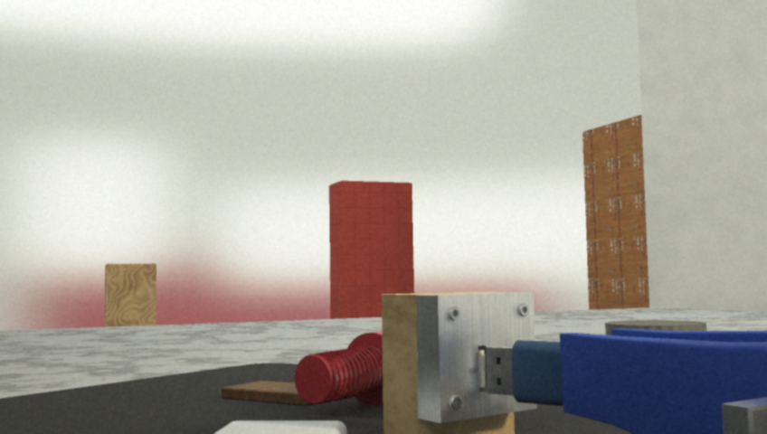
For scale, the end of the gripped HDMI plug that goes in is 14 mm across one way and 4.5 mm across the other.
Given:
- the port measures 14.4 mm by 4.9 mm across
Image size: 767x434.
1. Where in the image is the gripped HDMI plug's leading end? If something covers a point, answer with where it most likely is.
(489, 369)

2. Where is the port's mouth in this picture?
(484, 368)

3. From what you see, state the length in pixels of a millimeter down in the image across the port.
3.3

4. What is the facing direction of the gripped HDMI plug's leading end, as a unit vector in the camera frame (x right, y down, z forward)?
[-0.84, 0.05, 0.54]

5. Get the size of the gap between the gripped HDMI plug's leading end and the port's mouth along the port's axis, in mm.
2 mm

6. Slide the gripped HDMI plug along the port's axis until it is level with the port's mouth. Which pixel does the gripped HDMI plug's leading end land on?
(485, 368)

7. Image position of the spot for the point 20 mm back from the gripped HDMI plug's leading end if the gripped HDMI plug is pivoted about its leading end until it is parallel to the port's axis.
(537, 375)

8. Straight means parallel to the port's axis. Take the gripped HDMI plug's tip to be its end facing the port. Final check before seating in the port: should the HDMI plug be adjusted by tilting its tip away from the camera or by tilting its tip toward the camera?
It should be adjusted by tilting its tip 21.4° away from the camera.

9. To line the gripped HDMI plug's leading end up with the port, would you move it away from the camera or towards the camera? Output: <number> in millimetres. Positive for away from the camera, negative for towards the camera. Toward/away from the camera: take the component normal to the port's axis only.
0

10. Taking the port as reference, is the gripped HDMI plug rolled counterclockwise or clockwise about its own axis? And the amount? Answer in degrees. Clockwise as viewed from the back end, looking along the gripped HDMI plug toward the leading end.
Counterclockwise, 1.2°

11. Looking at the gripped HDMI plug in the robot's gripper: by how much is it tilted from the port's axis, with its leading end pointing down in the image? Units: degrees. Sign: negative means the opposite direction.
2.8
